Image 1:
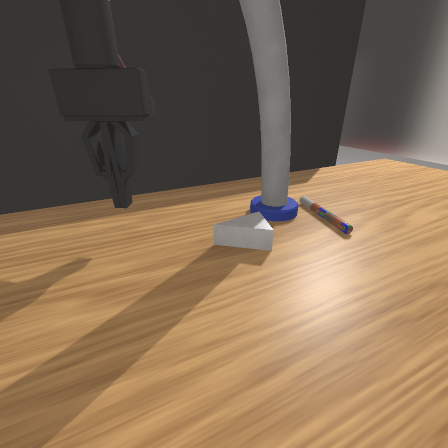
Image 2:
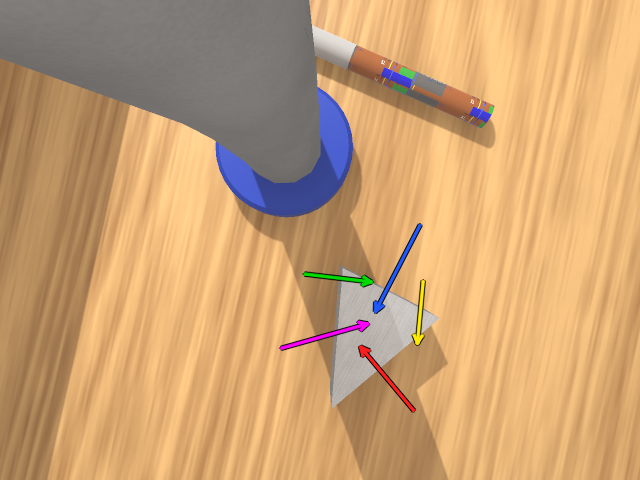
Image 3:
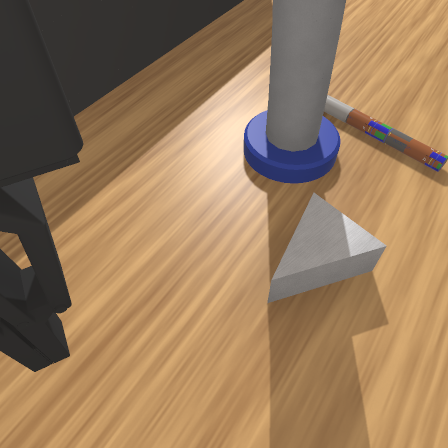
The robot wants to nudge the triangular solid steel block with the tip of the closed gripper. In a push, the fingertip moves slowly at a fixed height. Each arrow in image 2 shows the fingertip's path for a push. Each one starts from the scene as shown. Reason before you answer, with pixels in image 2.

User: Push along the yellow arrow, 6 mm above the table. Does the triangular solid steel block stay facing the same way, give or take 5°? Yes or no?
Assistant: Center of mass: (367, 325)
Path: (423, 281) to (417, 343)
Looking along the push, its line passes 37 mm left of the center of mass.
Pushing on the left turns it clockwise.
Answer: No

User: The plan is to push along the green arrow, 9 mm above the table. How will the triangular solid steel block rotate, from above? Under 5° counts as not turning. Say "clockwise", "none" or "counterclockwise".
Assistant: Center of mass: (367, 325)
Path: (304, 274) to (371, 281)
Looking along the push, its line passes 28 mm left of the center of mass.
Pushing on the left turns it clockwise.
Answer: clockwise
